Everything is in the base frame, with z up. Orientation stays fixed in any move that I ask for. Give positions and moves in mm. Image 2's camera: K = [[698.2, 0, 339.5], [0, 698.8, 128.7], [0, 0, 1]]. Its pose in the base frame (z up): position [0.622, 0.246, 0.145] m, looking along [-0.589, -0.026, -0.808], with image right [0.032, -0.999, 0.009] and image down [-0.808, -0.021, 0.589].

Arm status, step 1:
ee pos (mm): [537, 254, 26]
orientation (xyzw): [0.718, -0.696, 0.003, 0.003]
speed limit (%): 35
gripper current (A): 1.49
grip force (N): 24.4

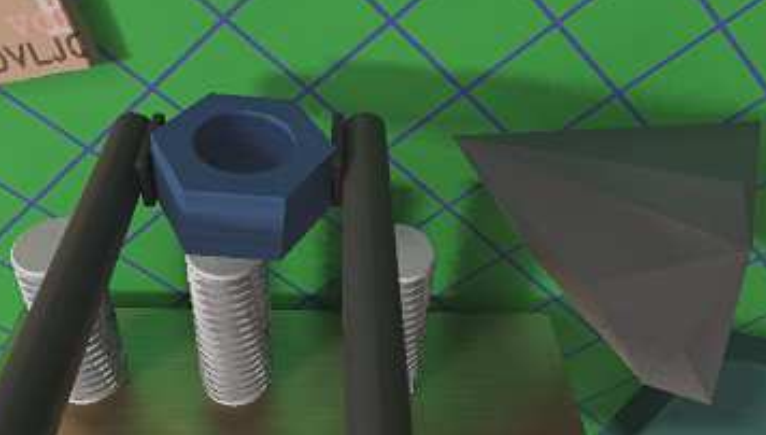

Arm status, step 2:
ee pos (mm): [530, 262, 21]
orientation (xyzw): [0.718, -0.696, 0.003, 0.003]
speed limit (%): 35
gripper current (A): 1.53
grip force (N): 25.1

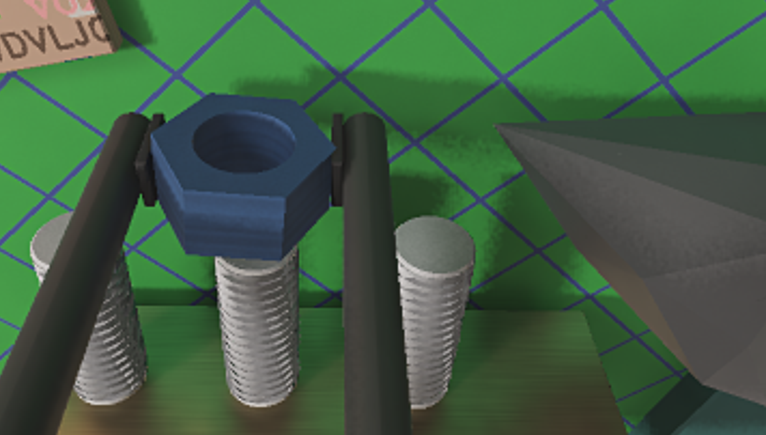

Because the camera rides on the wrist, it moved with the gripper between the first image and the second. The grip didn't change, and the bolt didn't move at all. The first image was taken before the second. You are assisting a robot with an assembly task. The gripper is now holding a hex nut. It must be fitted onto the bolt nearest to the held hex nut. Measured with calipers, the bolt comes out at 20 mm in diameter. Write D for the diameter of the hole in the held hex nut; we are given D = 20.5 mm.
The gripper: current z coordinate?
21 mm
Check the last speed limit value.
35%
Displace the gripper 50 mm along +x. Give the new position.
[580, 262, 21]
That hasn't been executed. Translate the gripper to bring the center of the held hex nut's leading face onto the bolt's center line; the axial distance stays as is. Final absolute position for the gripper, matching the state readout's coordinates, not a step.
[530, 260, 19]
